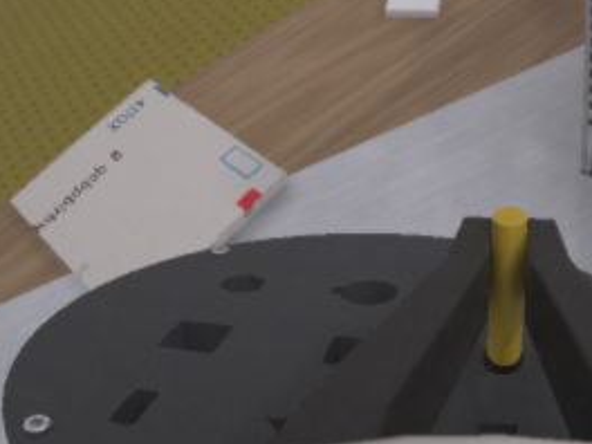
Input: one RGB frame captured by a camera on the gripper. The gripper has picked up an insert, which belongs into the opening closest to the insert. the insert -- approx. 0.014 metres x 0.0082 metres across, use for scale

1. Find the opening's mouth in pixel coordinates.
(502, 358)

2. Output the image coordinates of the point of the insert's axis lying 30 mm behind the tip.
(508, 241)

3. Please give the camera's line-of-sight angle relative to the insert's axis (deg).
61°

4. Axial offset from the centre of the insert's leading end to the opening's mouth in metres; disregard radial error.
0.002 m

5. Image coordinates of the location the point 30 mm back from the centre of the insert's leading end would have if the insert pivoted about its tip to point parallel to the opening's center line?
(508, 241)

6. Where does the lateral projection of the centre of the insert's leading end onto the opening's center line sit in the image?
(502, 352)

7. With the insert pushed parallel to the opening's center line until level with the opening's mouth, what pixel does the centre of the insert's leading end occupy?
(503, 359)

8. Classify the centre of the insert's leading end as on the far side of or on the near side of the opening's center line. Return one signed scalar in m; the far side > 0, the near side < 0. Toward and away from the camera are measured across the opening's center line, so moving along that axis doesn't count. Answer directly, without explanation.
0.000

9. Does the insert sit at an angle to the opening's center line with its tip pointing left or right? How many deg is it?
0°

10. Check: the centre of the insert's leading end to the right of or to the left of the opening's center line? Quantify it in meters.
0.000 m

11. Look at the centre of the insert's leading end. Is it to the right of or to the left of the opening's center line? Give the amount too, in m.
0.000 m
